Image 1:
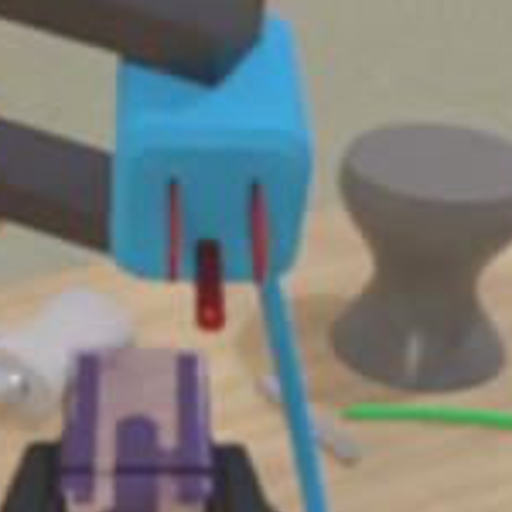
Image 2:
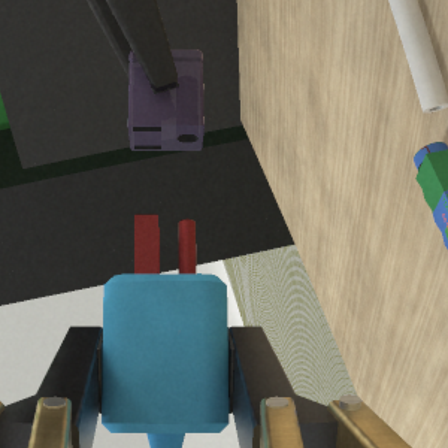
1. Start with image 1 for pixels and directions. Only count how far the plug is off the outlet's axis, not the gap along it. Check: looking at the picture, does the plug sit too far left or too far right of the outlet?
Too far right
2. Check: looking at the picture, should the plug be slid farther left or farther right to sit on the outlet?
Farther left
